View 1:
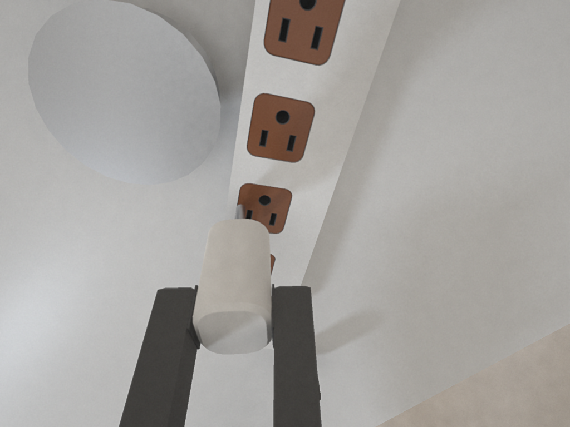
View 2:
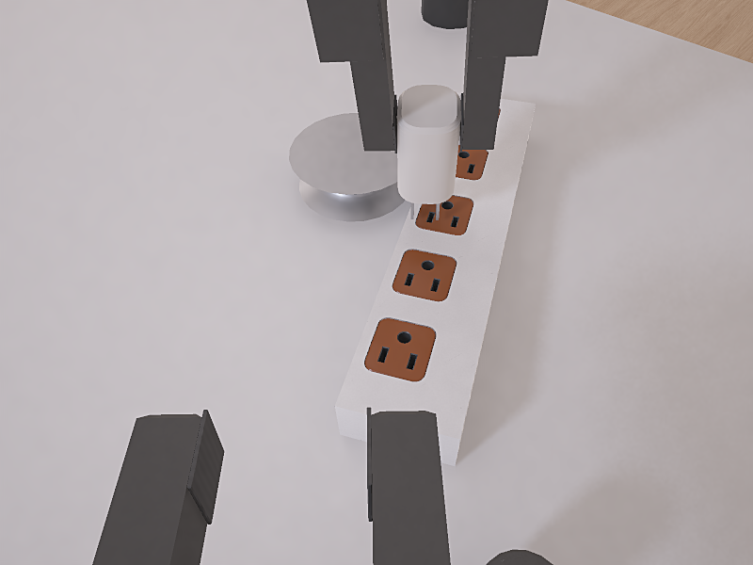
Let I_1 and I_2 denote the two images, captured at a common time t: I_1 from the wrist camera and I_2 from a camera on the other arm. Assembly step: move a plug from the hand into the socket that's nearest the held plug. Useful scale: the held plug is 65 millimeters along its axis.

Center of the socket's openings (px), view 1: (262, 210)
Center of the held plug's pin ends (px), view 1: (242, 216)
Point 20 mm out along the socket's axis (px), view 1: (262, 234)
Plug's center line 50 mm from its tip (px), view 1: (236, 299)
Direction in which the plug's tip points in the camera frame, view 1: [-0.06, -0.64, 0.77]
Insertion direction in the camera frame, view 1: [-0.06, -0.57, 0.82]
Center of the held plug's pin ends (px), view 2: (425, 208)
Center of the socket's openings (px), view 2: (444, 212)
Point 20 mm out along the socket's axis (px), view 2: (447, 183)
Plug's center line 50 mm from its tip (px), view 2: (428, 133)
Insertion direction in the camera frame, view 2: [0.03, 0.63, 0.77]
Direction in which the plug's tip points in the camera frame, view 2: [0.04, 0.57, 0.82]
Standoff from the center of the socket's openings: 0.38 cm
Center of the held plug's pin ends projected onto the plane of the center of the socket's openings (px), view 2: (424, 213)
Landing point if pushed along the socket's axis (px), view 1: (242, 212)
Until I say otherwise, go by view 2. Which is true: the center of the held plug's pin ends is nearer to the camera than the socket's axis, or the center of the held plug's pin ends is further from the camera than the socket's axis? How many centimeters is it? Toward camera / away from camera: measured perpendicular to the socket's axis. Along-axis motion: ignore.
Nearer, 0.14 cm
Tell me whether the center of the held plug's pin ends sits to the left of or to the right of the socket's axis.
Left
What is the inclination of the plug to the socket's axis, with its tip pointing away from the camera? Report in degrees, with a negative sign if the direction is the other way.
4
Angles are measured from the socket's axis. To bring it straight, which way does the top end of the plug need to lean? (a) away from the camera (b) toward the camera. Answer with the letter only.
a
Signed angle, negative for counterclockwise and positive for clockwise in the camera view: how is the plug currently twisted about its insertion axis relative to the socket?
-13°
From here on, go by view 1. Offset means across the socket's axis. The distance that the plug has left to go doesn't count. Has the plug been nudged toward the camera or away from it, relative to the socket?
Away from it
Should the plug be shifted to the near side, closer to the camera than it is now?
Yes
